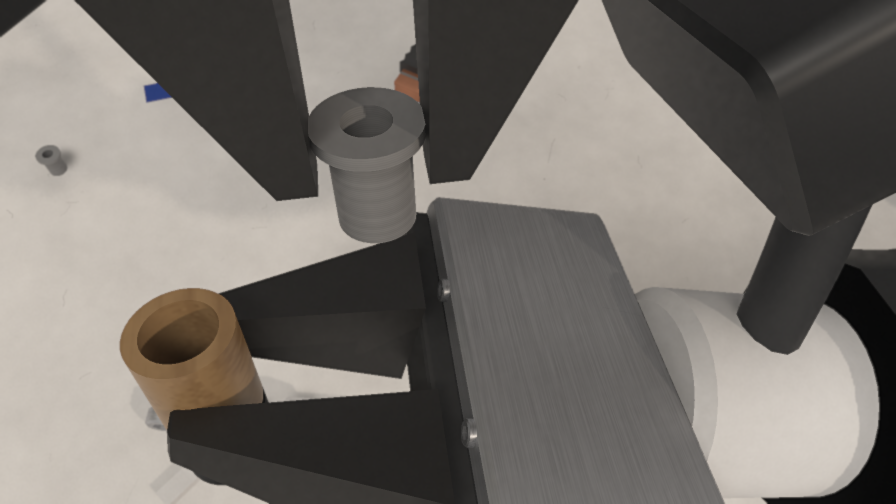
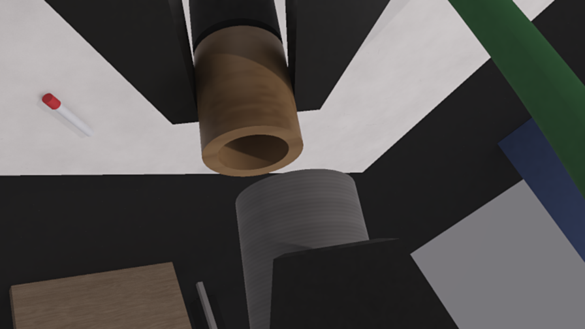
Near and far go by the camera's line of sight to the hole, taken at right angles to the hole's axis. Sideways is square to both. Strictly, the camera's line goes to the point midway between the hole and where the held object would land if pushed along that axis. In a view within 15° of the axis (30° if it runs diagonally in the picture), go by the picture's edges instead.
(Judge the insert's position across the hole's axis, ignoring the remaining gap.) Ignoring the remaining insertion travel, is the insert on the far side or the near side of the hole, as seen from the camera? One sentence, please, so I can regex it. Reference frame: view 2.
It is on the near side.
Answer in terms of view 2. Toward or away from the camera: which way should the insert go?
Away from the camera
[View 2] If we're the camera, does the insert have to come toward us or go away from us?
away from us
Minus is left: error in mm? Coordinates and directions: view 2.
4.4 mm
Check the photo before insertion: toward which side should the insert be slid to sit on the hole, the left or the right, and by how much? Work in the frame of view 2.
The left, 4.4 mm
